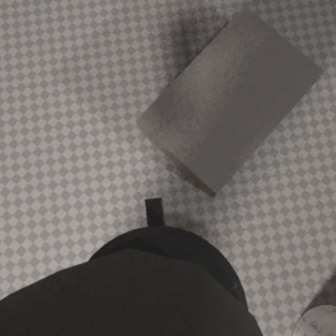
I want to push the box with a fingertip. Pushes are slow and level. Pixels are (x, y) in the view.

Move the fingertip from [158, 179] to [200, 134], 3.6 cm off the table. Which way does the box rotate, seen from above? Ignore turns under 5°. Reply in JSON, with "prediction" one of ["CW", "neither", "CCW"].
{"prediction": "neither"}
